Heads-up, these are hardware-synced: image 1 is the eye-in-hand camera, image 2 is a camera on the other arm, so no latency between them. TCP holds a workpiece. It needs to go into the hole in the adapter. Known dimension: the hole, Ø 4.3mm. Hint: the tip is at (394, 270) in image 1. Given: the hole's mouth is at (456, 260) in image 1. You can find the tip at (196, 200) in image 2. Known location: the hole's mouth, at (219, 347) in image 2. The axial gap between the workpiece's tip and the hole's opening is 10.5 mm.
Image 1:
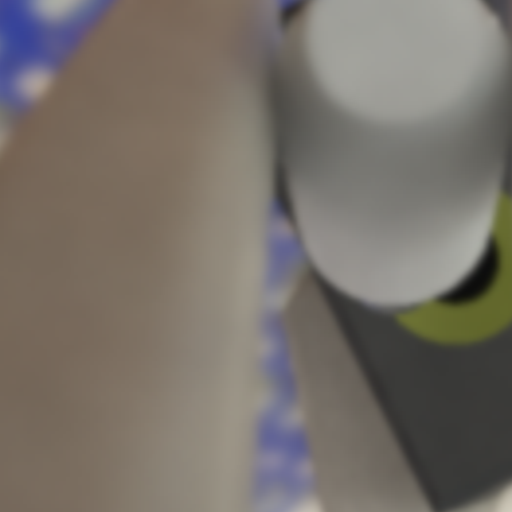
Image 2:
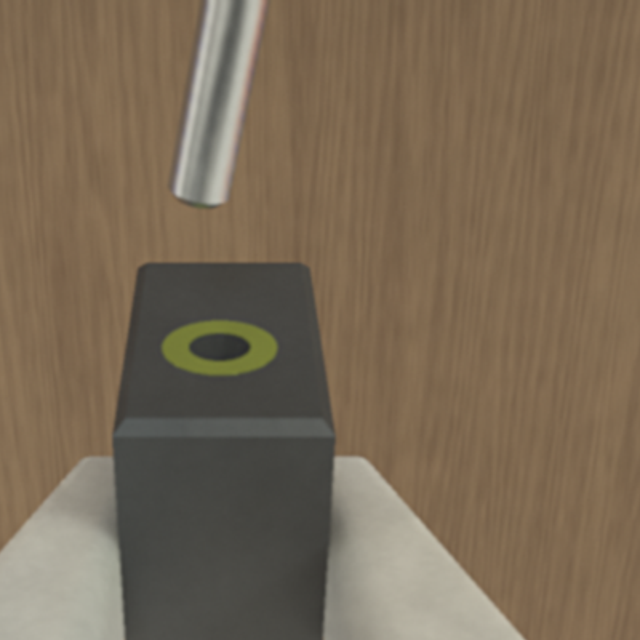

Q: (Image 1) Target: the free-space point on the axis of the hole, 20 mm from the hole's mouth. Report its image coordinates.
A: (383, 242)
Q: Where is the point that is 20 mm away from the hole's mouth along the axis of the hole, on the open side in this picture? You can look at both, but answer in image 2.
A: (218, 44)
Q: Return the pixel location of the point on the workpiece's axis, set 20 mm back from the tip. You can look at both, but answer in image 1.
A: (394, 199)
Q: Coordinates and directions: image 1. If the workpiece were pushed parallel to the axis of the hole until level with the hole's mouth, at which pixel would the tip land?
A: (431, 278)
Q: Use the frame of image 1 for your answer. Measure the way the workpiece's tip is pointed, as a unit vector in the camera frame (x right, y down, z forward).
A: [-0.04, 0.27, 0.96]
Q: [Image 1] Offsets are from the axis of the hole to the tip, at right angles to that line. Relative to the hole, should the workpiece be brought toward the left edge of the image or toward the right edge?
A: It should be brought toward the right edge.
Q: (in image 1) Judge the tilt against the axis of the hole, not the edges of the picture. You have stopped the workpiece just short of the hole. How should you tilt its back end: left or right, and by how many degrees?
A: Left, 10°
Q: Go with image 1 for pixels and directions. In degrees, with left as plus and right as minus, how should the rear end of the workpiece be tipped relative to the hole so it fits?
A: +10°
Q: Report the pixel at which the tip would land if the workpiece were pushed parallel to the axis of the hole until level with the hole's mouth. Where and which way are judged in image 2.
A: (198, 348)
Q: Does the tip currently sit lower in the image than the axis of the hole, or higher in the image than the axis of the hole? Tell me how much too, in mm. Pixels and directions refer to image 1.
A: lower, 0.8 mm
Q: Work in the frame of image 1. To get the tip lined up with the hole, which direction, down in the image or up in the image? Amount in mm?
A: up, 0.8 mm
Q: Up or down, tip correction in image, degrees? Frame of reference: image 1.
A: Up 6°
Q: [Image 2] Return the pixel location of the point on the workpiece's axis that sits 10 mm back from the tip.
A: (227, 38)
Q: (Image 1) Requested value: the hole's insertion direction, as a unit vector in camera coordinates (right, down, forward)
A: [0.13, 0.18, 0.98]
